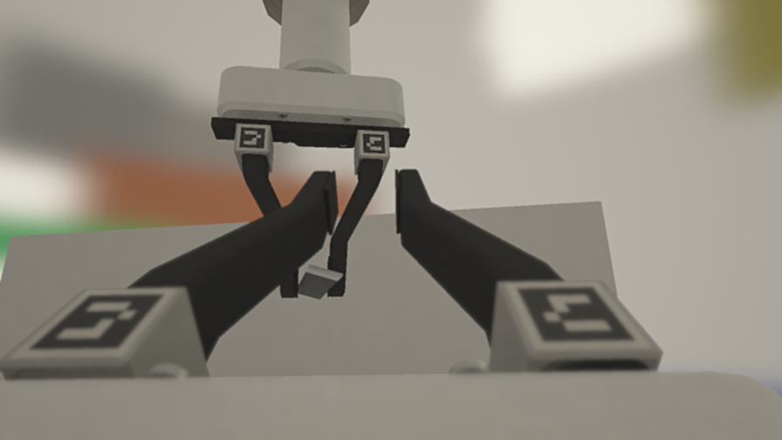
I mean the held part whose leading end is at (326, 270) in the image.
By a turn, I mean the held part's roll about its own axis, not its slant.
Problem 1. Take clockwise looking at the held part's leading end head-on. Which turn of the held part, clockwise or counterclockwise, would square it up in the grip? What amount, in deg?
16 deg counterclockwise
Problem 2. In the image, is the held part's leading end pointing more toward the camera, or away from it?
Toward
